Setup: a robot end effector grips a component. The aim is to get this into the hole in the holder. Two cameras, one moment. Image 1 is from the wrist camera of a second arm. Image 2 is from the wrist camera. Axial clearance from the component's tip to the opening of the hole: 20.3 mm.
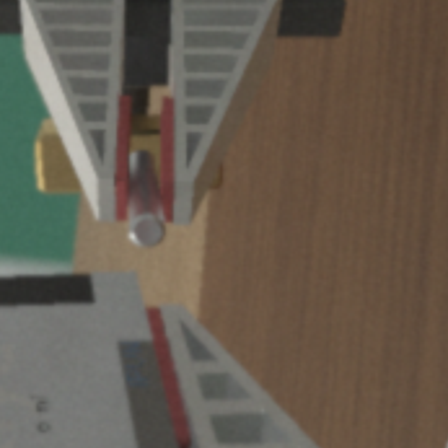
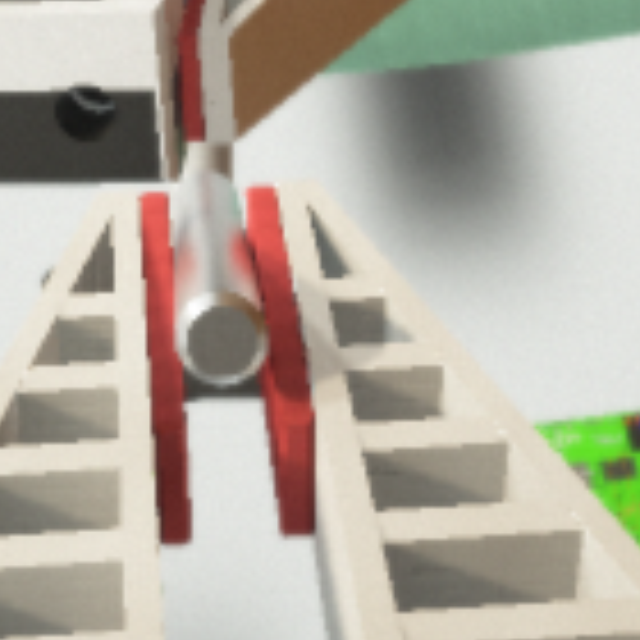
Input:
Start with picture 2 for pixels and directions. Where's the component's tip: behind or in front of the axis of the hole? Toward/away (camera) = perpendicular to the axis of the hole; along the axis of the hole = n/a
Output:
in front
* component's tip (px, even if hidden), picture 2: [205, 202]
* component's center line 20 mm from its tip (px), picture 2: [212, 255]
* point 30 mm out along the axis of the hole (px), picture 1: [56, 203]
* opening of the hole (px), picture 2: [85, 113]
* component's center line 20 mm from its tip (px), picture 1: [144, 195]
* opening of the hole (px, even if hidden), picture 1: [70, 314]
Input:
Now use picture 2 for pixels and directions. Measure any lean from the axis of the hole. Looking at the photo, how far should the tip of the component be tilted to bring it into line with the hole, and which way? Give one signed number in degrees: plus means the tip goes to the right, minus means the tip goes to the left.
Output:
2°
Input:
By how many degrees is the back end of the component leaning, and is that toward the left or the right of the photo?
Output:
2°, toward the right.
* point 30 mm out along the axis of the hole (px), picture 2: [27, 256]
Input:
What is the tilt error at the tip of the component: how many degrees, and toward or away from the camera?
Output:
18° away from the camera
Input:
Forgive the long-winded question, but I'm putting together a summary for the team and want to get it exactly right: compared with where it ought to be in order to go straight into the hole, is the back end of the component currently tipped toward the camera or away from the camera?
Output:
Toward
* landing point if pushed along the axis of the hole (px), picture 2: [224, 110]
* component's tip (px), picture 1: [147, 232]
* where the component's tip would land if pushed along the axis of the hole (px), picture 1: [169, 311]
